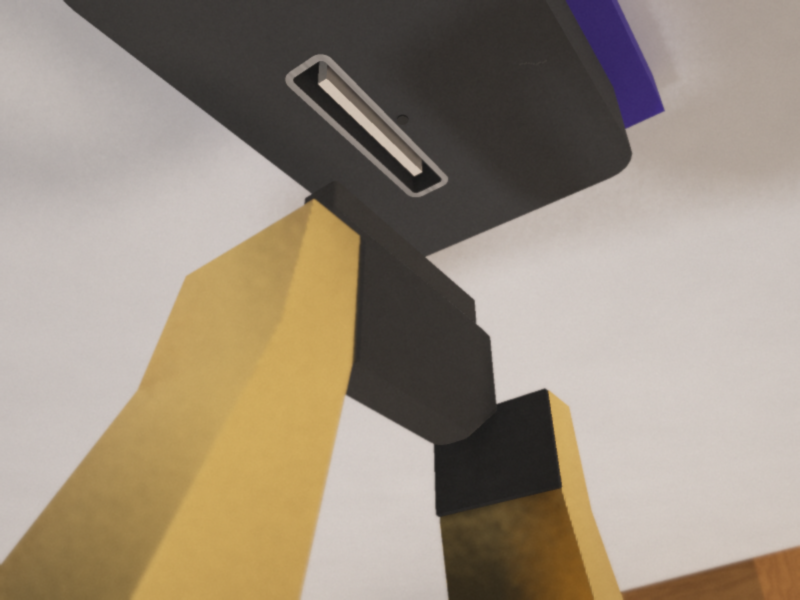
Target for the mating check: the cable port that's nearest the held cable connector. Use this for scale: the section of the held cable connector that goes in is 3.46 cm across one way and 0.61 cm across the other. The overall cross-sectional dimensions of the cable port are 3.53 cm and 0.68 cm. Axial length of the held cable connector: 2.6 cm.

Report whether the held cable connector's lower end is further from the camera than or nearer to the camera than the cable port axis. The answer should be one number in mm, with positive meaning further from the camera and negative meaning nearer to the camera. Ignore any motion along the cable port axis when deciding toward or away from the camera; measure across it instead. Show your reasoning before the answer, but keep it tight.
Leading end at (398, 254), cable port at (374, 134)
Gap along the axis ≈ 27.8 mm
Pushed straight in, it lands at (394, 123)
Its miss has a component of 10.6 px nearer to the camera
Scale that way ≈ 4.23 px/mm
Offset = 10.6 / 4.23 = 2.5 mm
Answer: -2.5
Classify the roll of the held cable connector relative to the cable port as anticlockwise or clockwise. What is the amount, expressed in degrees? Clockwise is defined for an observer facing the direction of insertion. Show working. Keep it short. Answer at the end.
Across its leading end, its midline runs from (382, 261) to (414, 245)
Matched to the cable port, that would run from (382, 261) to (414, 246)
So it's rolled about 2° anticlockwise
Answer: anticlockwise, 2 degrees
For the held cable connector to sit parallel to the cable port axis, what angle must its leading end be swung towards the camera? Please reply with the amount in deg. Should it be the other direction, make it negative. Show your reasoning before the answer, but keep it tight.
Leading end at (398, 254)
20 mm back along its center line: (396, 368)
If it were straight, that would be at (401, 374)
The difference has a component of 5.4 px nearer to the camera
At about 3.16 px/mm, that's 5.4 / 3.16 = 1.7 mm
Its back end leans asin(1.7 / 20) = 5° that way, so its leading end points further from the camera
Answer: 5
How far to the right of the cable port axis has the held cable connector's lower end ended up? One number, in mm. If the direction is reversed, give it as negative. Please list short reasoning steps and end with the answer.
Leading end at (398, 254), cable port at (374, 134)
Gap along the axis ≈ 27.8 mm
Pushed straight in, it lands at (394, 123)
Its miss has a component of 20.2 px to the right
Scale that way ≈ 5.68 px/mm
Offset = 20.2 / 5.68 = 3.6 mm
Answer: 3.6
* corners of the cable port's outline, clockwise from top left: (290, 79), (322, 58), (443, 180), (415, 194)
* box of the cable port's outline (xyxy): [290, 58, 443, 194]
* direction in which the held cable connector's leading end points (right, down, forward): [0.00, -0.80, 0.59]
